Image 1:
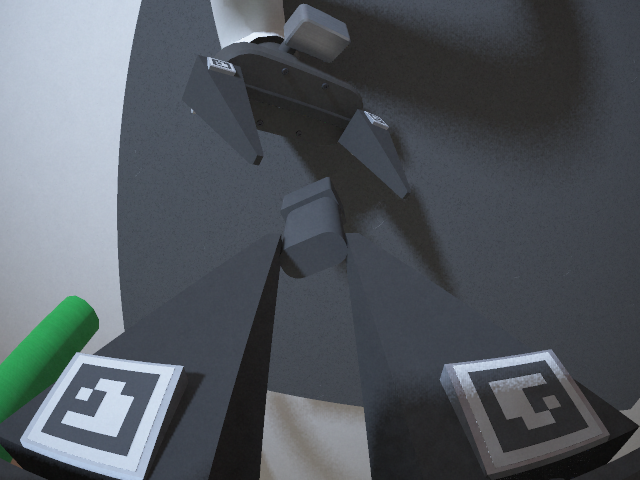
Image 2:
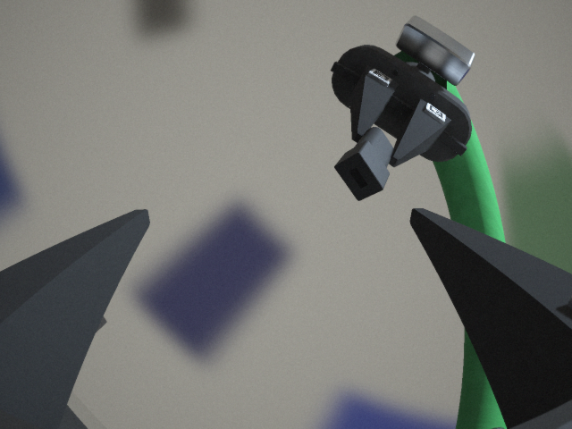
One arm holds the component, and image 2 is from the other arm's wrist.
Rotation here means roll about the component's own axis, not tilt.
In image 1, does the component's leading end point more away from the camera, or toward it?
Away

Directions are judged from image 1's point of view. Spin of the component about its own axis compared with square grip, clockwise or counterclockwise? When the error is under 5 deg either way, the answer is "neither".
Counterclockwise
